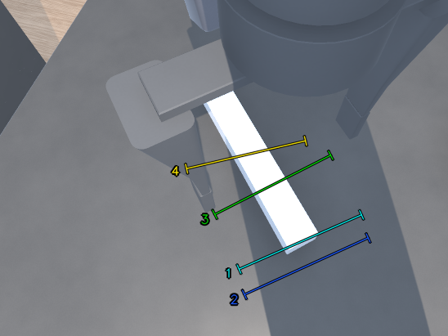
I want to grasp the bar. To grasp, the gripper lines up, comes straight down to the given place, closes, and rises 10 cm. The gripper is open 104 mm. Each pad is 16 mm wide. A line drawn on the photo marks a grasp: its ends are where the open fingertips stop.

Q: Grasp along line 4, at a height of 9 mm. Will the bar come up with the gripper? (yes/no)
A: yes
